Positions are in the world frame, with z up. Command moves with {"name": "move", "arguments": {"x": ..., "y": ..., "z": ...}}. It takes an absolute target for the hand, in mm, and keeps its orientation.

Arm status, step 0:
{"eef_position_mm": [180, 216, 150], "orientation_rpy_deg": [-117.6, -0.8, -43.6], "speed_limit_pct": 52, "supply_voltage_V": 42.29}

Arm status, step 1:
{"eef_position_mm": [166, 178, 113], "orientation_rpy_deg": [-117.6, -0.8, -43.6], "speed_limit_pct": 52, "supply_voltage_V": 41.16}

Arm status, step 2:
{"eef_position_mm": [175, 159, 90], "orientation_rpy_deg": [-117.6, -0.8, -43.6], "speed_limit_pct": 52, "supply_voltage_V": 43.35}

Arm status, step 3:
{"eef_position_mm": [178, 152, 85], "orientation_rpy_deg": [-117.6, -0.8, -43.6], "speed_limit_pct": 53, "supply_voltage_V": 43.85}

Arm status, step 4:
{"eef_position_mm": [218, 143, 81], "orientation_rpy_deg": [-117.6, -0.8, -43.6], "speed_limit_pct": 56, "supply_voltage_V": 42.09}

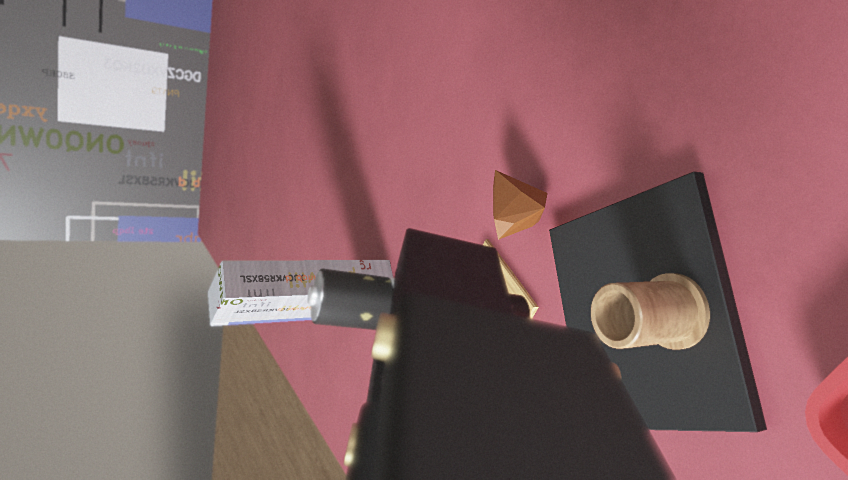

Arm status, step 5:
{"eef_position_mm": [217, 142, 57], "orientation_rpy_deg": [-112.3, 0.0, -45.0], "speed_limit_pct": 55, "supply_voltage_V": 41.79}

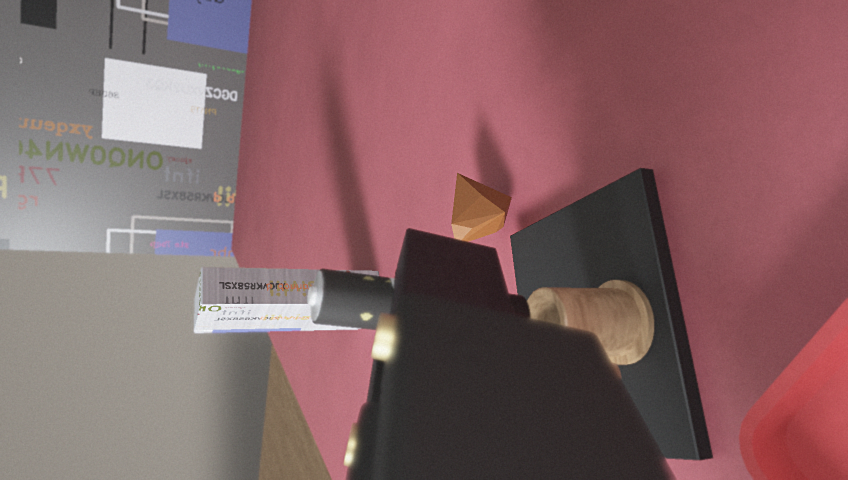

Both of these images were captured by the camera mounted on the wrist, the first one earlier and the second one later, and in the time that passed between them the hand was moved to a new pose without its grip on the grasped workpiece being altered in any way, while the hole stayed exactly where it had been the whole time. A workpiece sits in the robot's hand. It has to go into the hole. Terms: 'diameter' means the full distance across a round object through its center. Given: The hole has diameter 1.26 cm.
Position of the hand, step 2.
[175, 159, 90]
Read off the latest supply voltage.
41.79 V
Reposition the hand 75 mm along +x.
{"name": "move", "arguments": {"x": 292, "y": 142, "z": 57}}
